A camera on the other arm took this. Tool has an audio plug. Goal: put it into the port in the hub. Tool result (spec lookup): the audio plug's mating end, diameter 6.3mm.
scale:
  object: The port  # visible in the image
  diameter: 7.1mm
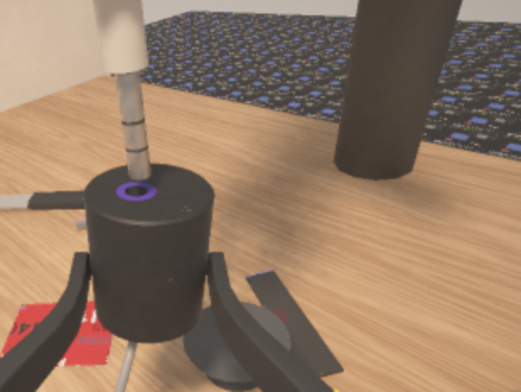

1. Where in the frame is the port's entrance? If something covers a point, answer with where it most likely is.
(136, 191)

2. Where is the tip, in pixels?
(140, 177)

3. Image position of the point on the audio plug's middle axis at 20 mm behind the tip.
(131, 108)

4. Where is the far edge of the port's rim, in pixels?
(136, 185)

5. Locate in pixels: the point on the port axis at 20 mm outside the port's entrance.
(135, 124)

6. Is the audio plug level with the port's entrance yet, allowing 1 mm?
No

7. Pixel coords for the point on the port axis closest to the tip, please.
(136, 177)

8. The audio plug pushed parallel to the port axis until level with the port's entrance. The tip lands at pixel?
(140, 192)

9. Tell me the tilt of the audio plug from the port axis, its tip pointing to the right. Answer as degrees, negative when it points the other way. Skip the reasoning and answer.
6

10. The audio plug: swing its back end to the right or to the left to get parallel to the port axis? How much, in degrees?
6 degrees right
